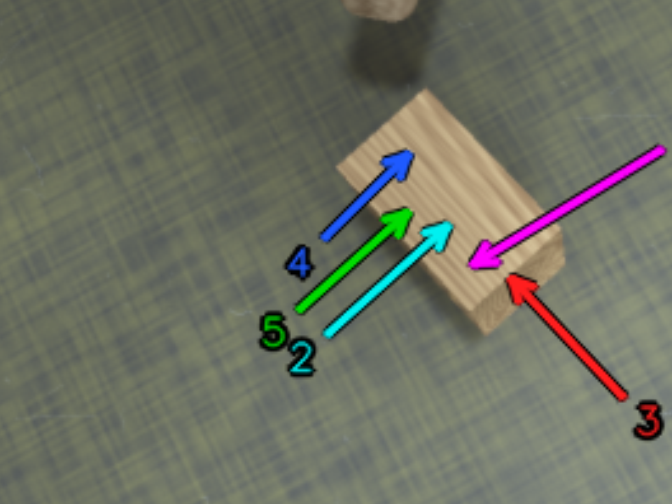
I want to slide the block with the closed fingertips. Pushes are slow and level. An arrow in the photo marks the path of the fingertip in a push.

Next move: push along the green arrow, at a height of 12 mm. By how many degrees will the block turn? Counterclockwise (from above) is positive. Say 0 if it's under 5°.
-12
